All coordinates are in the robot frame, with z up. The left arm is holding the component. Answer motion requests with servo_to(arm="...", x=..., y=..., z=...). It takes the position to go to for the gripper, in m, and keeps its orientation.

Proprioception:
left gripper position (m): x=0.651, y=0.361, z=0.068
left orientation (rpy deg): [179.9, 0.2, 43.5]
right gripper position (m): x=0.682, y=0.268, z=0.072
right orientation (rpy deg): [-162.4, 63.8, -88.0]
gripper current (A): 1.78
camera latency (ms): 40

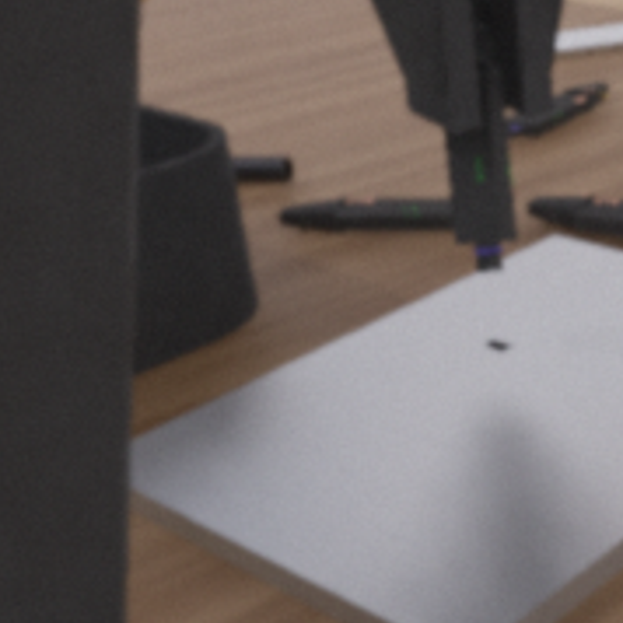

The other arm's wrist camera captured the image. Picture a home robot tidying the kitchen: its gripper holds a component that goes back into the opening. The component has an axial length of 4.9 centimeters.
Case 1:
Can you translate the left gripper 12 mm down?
servo_to(arm="left", x=0.651, y=0.361, z=0.056)
